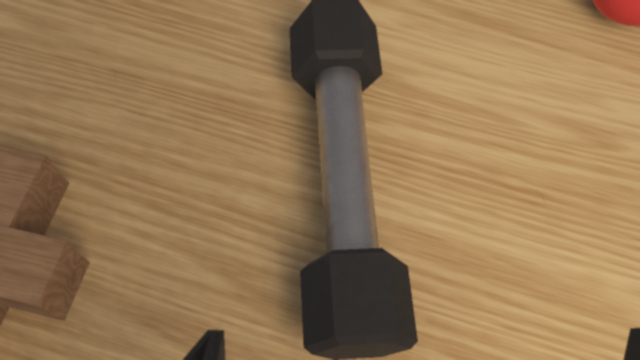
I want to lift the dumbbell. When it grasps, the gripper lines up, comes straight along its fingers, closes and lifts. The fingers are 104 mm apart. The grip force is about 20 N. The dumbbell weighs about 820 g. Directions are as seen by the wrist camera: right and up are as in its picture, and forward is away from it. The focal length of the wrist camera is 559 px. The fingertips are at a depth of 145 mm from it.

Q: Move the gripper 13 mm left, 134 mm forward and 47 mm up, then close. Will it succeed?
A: Yes.

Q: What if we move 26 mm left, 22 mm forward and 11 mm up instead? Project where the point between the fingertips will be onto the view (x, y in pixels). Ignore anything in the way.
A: [326, 290]
